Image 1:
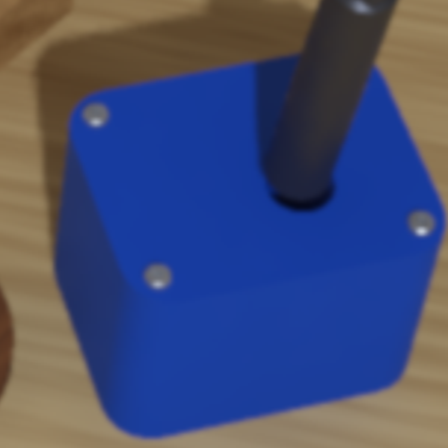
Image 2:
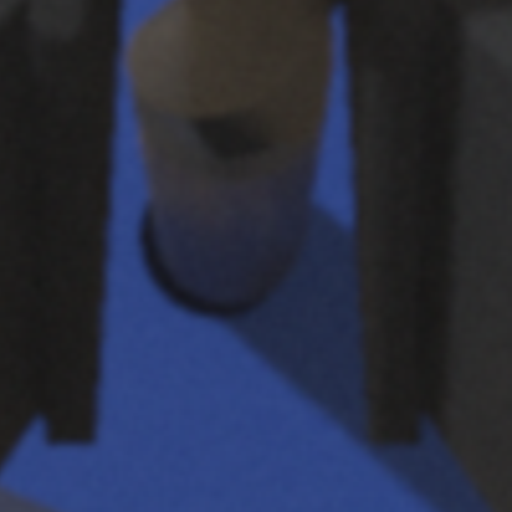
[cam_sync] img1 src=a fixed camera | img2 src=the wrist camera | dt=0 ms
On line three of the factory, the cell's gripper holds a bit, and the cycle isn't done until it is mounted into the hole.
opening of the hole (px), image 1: x=300, y=183
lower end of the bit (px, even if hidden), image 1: x=295, y=174
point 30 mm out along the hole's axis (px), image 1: x=323, y=76
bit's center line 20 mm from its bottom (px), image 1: x=318, y=109
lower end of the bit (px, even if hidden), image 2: x=231, y=224
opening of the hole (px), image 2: x=216, y=236
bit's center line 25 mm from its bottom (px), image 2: x=231, y=169
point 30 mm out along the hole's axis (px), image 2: x=254, y=166
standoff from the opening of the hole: 2 mm
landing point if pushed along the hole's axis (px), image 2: x=228, y=229
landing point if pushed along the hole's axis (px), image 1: x=294, y=181

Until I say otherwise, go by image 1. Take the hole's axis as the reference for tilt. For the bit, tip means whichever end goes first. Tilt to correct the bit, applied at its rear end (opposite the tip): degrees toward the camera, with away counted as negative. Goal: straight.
-3°

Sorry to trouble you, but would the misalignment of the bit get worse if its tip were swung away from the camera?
Yes

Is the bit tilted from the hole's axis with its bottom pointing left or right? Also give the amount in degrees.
left, 5°

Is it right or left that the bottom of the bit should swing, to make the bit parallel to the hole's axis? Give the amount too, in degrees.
right, 5°

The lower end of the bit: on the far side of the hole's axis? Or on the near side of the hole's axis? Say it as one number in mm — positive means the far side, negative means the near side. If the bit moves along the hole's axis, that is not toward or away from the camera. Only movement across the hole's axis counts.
0

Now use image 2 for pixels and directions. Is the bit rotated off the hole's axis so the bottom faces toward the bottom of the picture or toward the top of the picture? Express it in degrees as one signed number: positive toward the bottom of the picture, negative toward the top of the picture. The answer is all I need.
-1
